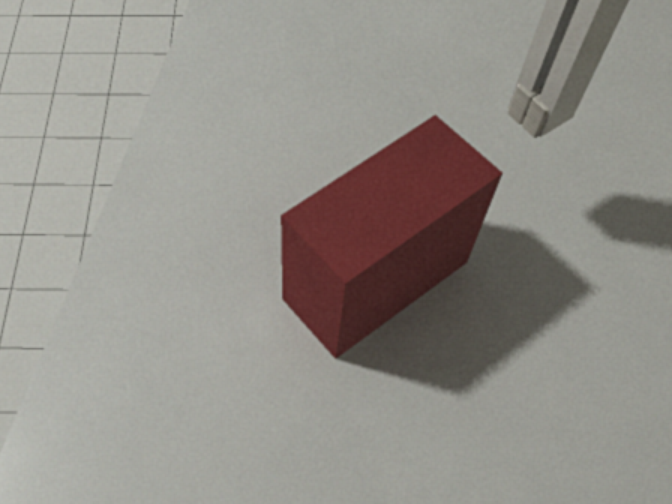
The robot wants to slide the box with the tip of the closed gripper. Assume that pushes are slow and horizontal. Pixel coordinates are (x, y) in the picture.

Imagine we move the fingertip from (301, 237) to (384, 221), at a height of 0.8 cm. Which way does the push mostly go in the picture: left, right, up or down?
right

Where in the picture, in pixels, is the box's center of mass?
(383, 241)

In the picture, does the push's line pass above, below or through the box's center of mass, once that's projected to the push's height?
Above it

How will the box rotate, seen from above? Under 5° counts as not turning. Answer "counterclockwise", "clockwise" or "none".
clockwise
